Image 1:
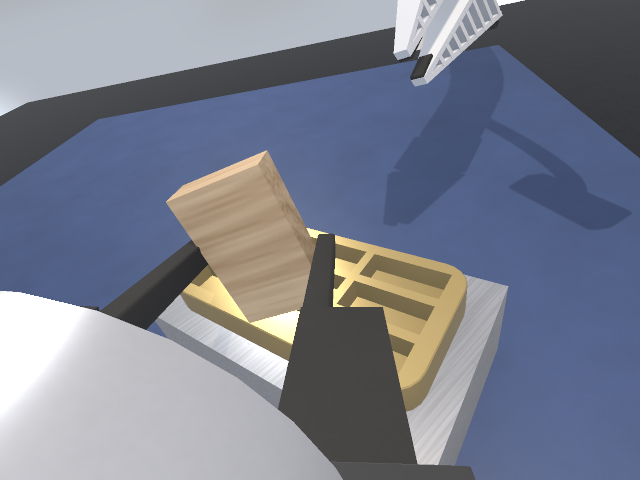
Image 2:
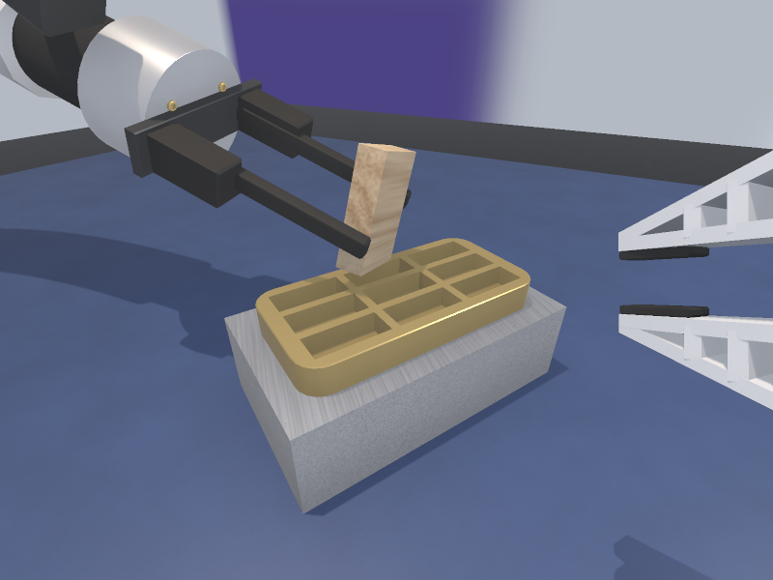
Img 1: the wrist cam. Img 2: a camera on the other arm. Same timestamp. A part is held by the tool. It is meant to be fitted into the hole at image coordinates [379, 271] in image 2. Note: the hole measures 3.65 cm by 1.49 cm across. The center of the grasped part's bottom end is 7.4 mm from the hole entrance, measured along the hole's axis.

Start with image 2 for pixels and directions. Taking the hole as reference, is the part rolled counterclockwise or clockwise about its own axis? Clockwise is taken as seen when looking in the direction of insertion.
Counterclockwise
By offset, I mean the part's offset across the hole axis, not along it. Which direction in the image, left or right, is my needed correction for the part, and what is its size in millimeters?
Right, 7.8 mm
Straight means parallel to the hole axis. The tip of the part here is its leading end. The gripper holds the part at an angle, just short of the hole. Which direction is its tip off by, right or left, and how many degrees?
Left, 12 degrees
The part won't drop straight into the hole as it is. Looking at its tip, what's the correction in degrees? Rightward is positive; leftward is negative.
+12°
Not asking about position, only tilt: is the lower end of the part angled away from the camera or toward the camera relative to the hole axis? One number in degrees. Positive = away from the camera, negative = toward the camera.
-8
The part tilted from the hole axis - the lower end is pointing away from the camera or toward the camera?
Toward
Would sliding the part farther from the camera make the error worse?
No
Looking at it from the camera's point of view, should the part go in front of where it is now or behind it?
behind
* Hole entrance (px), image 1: x=279, y=306
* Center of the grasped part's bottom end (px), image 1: x=291, y=301
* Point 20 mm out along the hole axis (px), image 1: x=266, y=273
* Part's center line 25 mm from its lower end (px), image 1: x=262, y=253
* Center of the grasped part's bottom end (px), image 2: x=364, y=263
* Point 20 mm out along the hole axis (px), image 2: x=379, y=237
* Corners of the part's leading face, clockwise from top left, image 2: x=335, y=267, x=368, y=252, x=390, y=260, x=360, y=276
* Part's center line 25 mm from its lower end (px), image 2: x=374, y=216
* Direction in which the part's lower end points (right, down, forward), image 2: [-0.22, 0.89, 0.39]
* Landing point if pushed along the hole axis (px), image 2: x=365, y=275
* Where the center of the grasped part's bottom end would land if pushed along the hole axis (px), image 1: x=295, y=312
